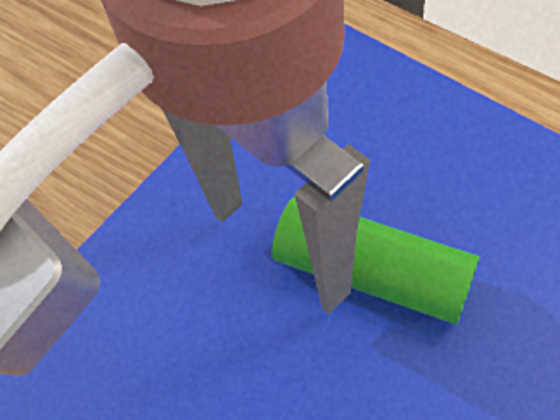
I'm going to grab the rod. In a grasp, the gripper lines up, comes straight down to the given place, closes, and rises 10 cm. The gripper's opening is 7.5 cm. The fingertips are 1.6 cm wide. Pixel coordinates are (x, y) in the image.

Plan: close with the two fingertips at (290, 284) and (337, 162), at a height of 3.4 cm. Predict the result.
It slips out as the fingers close.
